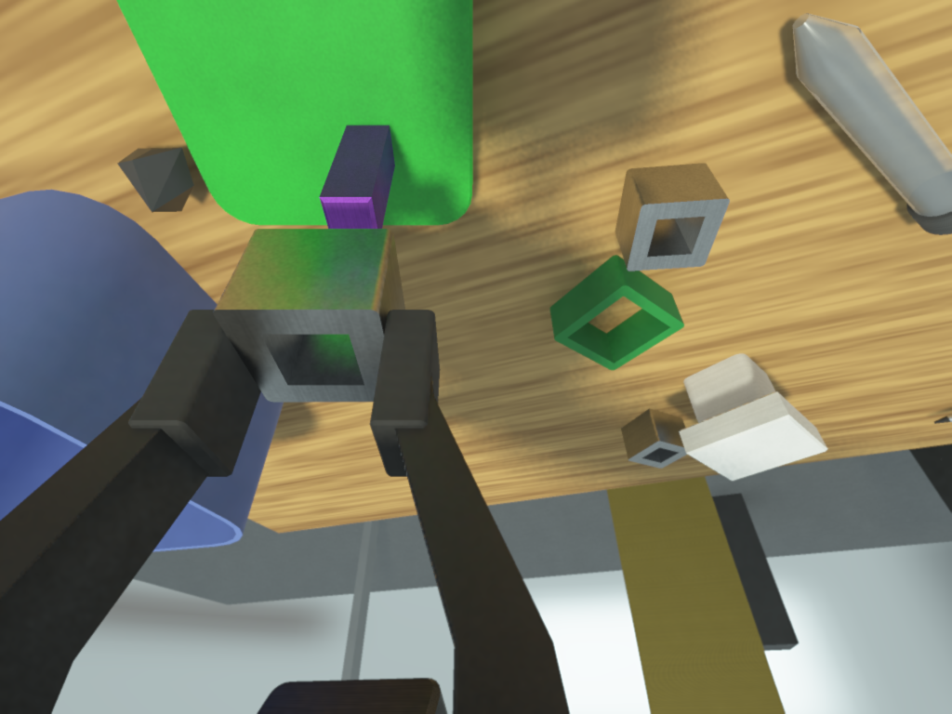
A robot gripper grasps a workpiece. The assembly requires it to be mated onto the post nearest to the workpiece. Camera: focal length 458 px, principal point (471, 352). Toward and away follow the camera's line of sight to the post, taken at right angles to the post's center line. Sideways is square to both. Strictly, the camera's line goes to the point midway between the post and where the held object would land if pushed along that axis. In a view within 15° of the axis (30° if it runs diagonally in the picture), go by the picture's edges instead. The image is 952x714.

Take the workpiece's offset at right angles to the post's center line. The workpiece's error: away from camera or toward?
Away from the camera.
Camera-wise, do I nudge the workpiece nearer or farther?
nearer
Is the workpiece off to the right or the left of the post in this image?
The right
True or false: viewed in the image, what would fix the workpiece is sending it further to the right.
False
